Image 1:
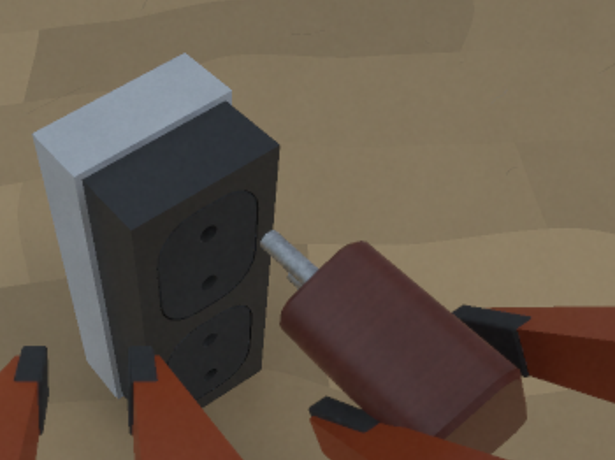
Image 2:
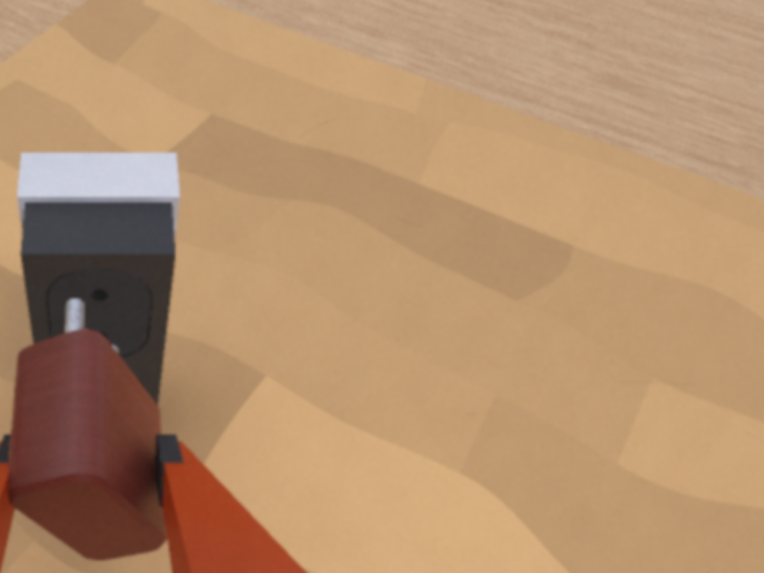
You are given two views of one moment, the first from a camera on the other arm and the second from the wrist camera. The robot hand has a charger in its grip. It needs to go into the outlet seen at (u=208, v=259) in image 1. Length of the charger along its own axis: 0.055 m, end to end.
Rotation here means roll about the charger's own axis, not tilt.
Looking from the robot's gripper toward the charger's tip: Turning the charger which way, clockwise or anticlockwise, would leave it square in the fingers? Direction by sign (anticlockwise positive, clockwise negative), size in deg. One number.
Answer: -27
